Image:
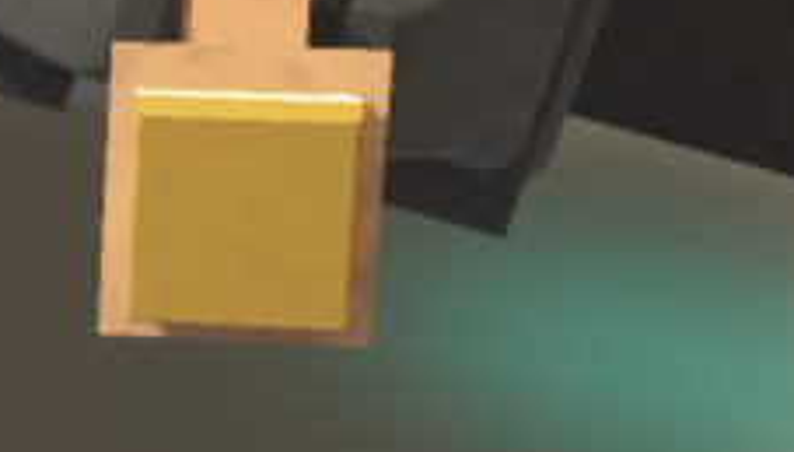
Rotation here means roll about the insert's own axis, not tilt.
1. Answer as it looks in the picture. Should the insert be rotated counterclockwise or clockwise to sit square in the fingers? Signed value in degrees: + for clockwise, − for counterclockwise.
14
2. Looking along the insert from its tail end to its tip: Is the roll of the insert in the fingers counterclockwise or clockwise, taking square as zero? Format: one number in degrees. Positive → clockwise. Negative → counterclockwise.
14
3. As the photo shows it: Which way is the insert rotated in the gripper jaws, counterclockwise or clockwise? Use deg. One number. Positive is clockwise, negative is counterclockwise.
-14
